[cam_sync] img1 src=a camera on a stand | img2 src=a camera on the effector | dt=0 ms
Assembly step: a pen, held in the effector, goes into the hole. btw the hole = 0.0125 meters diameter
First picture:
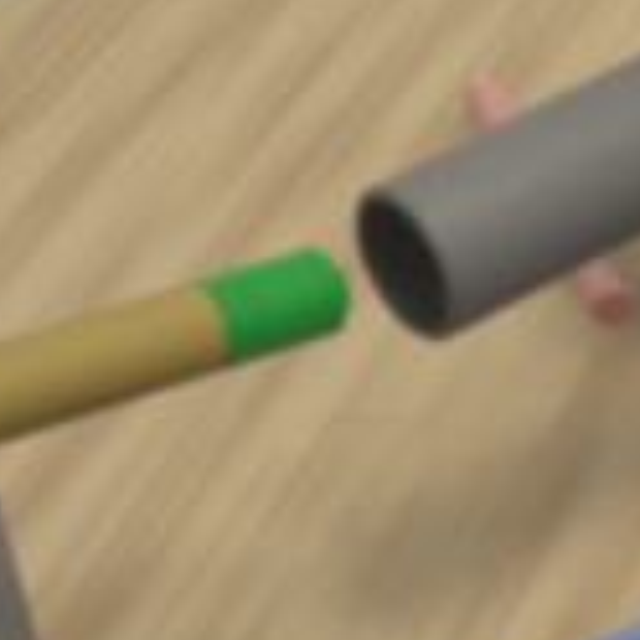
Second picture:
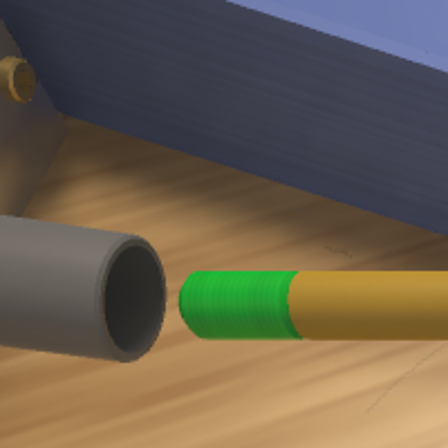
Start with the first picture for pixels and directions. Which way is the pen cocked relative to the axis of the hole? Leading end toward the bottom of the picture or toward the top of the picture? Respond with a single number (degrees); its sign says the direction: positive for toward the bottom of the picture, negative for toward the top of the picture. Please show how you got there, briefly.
Leading end at (329, 287)
20 mm back along its center line: (124, 352)
If it were straight, that would be at (125, 391)
The difference has a component of 35.0 px toward the top of the picture
At about 12.33 px/mm, that's 35.0 / 12.33 = 2.8 mm
Its back end leans asin(2.8 / 20) = 8° that way, so its leading end points toward the bottom of the picture
Answer: 8

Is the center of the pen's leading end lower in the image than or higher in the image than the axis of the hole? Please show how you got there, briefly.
Leading end at (329, 287), hole at (402, 266)
Gap along the axis ≈ 7.0 mm
Pushed straight in, it lands at (397, 253)
Its miss has a component of 14.5 px toward the top of the picture
Scale that way ≈ 11.61 px/mm
Offset = 14.5 / 11.61 = 1.2 mm
Answer: Higher

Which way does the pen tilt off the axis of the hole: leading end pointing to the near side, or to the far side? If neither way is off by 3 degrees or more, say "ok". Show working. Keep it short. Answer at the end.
If it were straight, the pen would be seen about 65° from end-on
It's seen about 58° from end-on
Its back end leans 65 - 58 = 7° to the near side, so its leading end points to the far side
Answer: Far side
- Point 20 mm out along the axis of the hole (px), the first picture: (205, 368)
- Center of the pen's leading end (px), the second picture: (194, 305)
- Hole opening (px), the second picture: (134, 299)
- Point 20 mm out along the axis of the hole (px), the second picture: (316, 325)
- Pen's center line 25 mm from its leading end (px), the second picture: (409, 305)
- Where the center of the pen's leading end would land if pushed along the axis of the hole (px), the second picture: (129, 296)

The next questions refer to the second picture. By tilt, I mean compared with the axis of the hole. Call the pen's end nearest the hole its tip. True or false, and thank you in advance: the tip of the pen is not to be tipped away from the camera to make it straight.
True

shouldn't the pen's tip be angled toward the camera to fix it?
yes
